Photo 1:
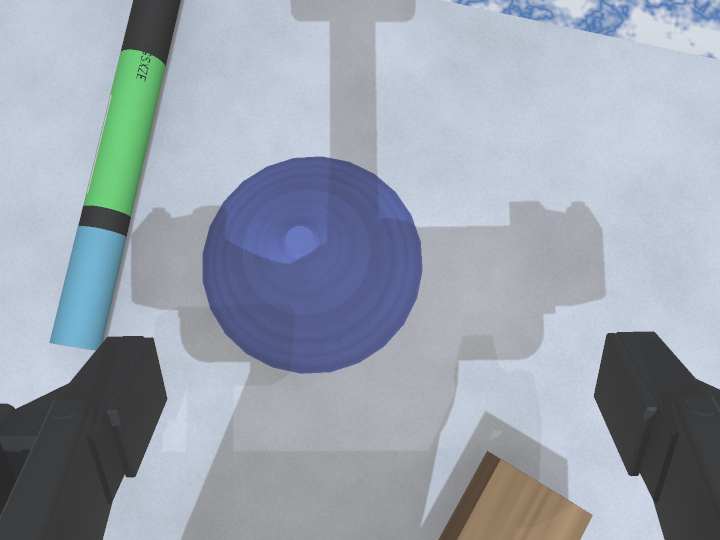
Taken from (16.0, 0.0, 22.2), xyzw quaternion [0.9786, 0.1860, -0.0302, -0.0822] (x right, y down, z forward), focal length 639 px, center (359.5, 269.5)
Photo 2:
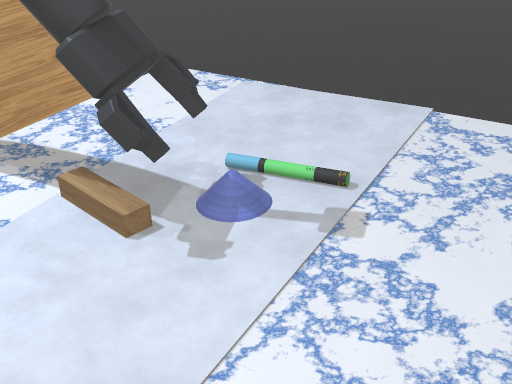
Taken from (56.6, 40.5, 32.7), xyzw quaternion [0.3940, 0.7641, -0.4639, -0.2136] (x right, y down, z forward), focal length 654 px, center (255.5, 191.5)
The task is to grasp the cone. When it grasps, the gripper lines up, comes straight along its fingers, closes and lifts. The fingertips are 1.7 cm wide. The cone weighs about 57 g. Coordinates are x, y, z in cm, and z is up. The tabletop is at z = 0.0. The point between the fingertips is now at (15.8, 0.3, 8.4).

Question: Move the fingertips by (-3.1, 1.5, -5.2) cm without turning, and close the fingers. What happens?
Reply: The fingers miss it, and close on air.

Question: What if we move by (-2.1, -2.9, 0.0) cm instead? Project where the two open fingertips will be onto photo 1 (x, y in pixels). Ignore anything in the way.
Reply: (13, 461) and (456, 460)

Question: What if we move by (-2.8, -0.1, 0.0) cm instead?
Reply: (42, 323) and (470, 319)

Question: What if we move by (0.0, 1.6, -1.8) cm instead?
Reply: (213, 308) and (594, 304)

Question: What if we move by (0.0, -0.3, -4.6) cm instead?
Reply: (210, 380) and (540, 378)

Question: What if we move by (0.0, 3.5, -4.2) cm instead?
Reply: (260, 257) and (587, 253)

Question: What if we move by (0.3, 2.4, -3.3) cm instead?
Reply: (249, 289) and (596, 285)

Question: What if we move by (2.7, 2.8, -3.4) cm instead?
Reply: (336, 308) and (685, 305)
